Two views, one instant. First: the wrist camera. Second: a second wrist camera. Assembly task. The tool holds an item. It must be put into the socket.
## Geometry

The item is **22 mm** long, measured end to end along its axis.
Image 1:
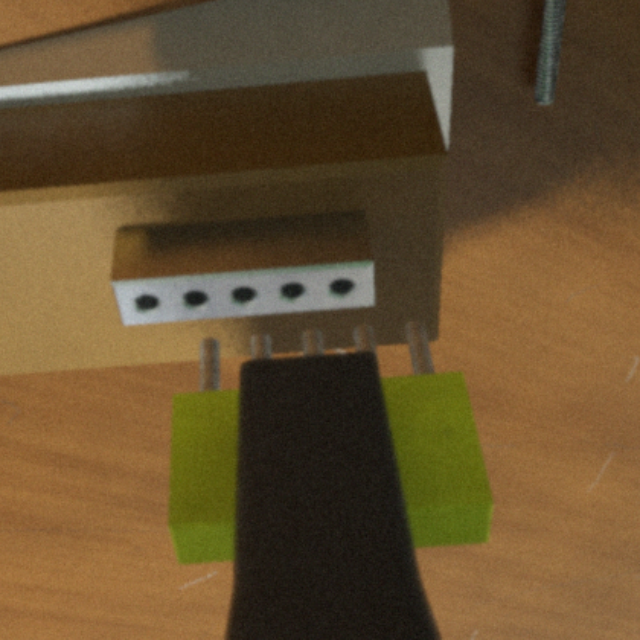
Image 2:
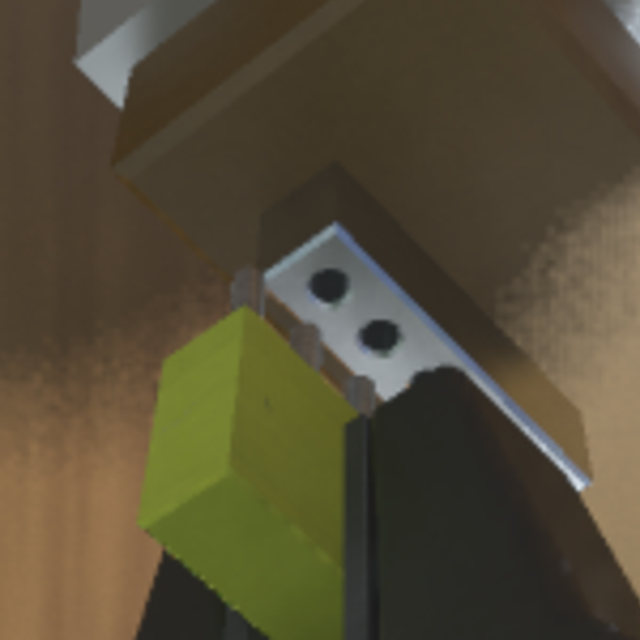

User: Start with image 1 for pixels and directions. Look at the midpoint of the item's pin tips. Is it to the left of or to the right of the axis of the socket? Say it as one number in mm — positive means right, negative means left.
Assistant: 7
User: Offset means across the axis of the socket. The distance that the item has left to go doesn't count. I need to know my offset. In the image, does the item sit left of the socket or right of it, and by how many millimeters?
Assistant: Right of it, 7 mm
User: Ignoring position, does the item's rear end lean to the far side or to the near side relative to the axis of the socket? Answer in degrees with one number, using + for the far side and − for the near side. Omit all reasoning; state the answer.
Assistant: -1
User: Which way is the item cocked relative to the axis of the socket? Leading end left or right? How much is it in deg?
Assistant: 0°
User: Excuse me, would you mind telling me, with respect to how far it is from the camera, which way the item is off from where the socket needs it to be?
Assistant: Too near the camera
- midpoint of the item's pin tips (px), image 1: (312, 335)
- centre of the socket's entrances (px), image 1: (244, 296)
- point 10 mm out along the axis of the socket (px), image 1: (246, 372)
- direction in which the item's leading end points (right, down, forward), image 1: [-0.02, -0.67, 0.74]
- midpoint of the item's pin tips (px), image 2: (359, 387)
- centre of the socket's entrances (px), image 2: (429, 388)
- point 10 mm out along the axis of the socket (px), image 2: (436, 487)
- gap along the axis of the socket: 6 mm
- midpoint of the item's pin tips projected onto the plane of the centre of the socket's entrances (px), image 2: (359, 327)
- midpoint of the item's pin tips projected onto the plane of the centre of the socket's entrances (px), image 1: (307, 288)
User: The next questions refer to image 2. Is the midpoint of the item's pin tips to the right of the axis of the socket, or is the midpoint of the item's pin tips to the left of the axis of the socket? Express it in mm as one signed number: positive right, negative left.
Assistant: -4
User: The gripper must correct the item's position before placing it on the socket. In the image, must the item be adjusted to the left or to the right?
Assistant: To the right
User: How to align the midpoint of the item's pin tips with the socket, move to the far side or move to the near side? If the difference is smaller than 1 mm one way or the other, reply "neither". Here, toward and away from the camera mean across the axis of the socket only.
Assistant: far side
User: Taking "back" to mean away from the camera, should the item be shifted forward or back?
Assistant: back
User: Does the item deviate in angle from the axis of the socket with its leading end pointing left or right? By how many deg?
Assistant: right, 1°
